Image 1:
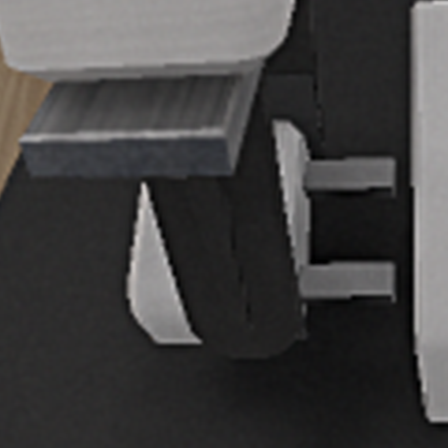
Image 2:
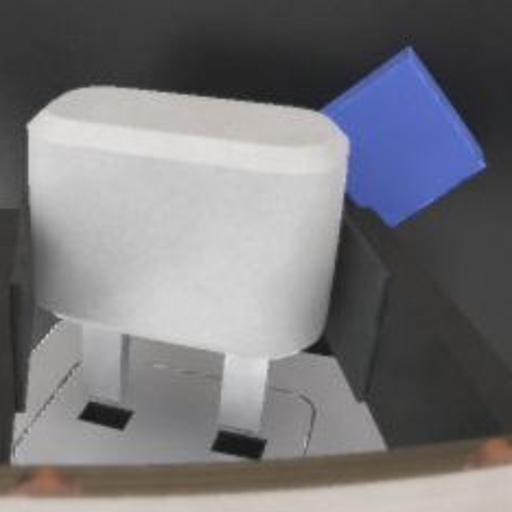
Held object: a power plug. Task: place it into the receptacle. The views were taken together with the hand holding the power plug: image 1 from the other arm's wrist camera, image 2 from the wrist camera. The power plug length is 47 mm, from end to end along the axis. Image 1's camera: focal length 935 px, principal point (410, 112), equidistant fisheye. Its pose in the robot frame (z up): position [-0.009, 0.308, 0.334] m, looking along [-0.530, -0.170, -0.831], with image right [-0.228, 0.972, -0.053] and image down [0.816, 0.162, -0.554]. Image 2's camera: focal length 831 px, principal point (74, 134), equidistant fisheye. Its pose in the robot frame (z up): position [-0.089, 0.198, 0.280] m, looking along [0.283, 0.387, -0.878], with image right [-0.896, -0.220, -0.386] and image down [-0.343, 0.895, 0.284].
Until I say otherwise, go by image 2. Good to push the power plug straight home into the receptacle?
Yes. It's lined up and straight, so guide it straight in.
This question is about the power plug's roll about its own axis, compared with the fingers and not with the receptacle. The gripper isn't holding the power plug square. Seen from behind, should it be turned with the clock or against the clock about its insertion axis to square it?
It should be turned against the clock.
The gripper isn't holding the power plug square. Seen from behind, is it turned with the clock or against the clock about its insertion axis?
It's turned with the clock.
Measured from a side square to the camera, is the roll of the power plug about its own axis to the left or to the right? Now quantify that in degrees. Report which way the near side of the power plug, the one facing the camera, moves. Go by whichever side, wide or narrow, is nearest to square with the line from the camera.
14° left
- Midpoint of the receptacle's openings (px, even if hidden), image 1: (419, 227)
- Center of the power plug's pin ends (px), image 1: (396, 228)
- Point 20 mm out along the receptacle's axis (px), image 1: (312, 229)
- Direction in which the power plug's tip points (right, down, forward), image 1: [1.00, -0.03, -0.03]
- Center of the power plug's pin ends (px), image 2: (171, 409)
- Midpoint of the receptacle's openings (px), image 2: (171, 430)
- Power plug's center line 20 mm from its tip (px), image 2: (179, 297)
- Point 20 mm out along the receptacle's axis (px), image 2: (179, 322)
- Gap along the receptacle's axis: 4.3 mm
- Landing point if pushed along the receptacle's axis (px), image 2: (169, 430)
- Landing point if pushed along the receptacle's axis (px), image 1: (419, 228)
